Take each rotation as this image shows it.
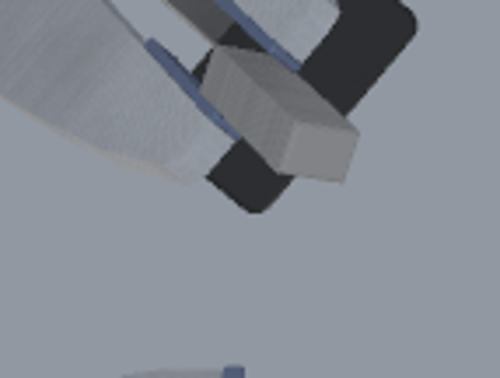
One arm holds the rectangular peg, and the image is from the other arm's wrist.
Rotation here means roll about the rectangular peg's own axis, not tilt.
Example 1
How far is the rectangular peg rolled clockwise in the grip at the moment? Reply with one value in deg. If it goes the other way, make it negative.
-25
